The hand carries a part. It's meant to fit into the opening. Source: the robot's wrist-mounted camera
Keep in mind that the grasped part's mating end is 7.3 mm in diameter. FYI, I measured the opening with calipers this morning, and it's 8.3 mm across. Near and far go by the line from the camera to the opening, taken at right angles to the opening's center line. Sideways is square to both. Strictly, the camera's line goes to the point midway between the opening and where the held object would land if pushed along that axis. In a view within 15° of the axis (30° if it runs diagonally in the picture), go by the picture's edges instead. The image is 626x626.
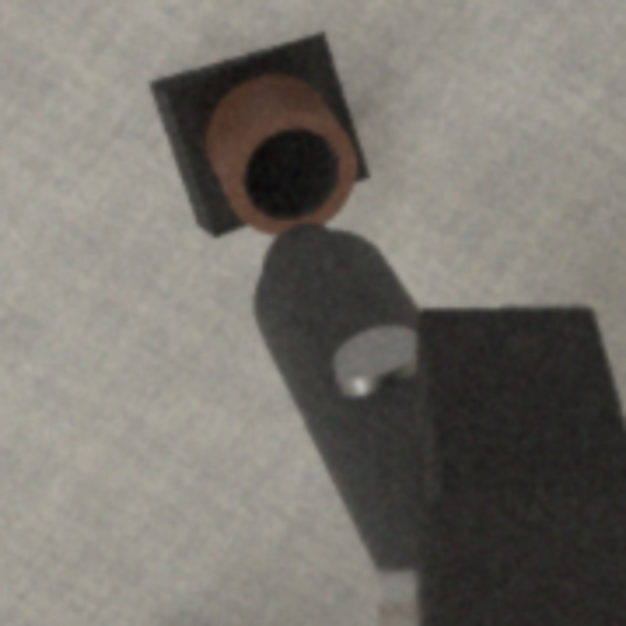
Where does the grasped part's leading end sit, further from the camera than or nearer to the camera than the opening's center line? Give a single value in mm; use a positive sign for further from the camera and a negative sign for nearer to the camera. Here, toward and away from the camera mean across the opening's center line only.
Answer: -1.6

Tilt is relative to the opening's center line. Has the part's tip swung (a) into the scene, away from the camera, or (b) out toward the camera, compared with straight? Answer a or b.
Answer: a

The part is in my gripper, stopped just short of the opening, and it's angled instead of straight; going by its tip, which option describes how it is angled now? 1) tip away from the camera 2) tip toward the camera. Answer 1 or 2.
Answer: 1

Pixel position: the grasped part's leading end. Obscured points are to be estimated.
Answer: [304, 262]

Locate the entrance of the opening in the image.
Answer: [291, 174]

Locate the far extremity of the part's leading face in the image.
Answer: [323, 297]

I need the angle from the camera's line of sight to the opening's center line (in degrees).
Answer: 28

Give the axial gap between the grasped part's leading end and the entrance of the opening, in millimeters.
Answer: 17.5

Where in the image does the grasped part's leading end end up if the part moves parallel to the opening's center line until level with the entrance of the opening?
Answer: [258, 176]

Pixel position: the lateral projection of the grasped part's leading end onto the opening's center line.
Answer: [340, 261]
